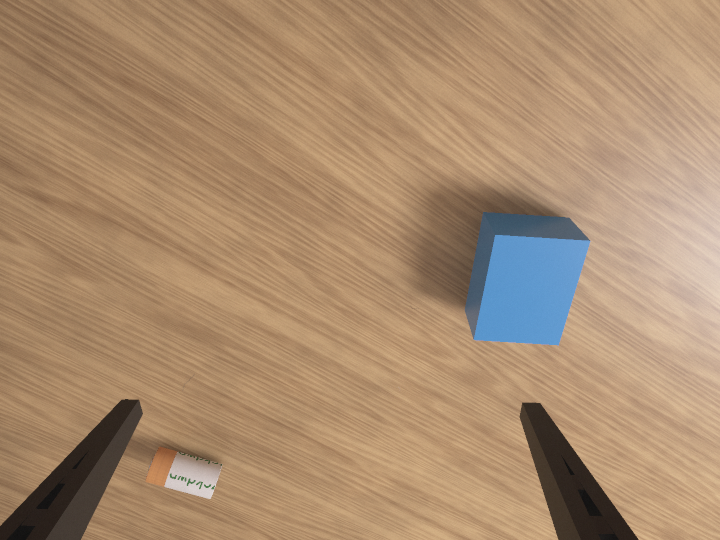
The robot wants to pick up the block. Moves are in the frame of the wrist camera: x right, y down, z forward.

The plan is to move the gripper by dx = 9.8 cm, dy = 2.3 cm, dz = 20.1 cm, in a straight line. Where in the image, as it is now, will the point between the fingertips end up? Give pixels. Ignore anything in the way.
(500, 358)

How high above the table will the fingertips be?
1.6 cm

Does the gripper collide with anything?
No

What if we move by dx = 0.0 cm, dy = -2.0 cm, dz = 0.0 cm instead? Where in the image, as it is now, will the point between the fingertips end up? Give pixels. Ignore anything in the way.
(329, 327)

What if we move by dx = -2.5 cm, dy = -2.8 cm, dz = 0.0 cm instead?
(227, 293)
